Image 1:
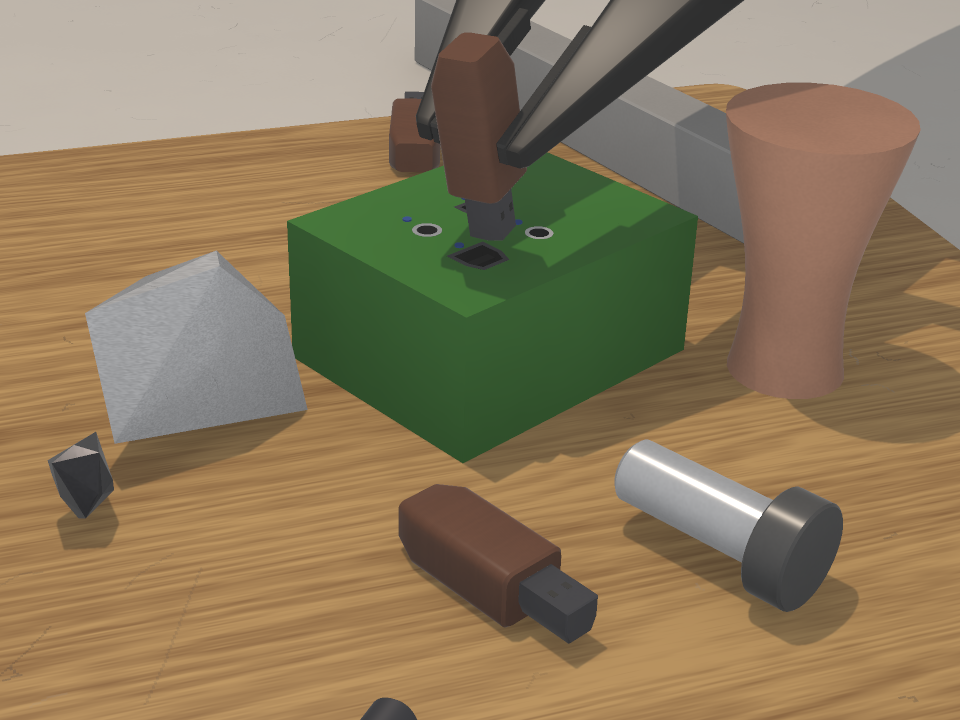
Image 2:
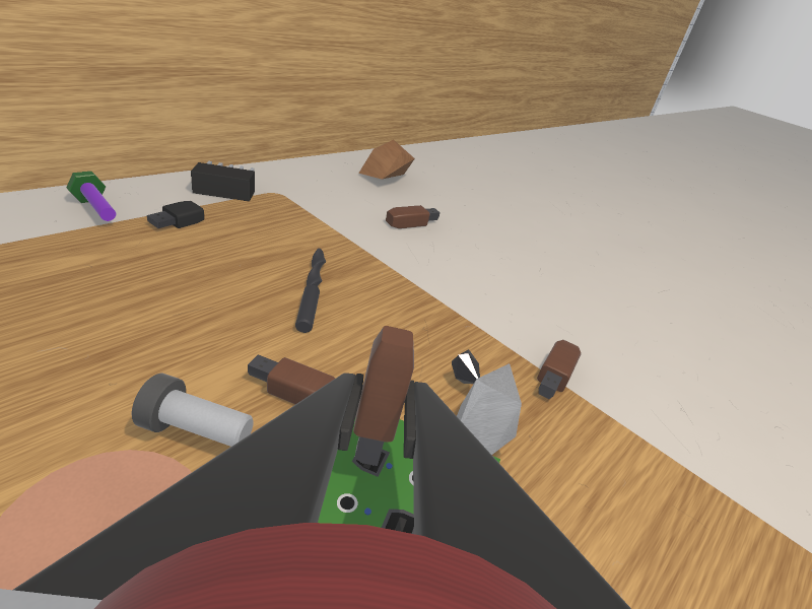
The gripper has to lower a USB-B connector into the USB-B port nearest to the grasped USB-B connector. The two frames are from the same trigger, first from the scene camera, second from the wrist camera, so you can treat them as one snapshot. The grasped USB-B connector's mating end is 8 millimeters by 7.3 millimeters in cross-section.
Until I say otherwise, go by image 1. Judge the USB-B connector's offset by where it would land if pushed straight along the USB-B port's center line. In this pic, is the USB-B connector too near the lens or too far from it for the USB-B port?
Too far

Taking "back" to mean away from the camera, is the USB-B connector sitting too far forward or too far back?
too far back

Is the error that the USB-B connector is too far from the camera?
Yes

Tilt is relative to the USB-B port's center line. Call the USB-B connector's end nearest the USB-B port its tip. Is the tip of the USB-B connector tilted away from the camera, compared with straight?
Yes

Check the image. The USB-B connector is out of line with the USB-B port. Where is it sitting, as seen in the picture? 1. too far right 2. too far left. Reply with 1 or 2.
1

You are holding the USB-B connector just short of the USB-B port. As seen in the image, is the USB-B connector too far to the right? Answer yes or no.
Yes

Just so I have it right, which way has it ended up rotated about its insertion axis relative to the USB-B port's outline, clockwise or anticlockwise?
Anticlockwise

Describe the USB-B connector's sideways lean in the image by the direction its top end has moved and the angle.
Left, 8°

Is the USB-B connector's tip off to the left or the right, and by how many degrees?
The right, 8°

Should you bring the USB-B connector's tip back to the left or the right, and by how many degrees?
The left, 8°
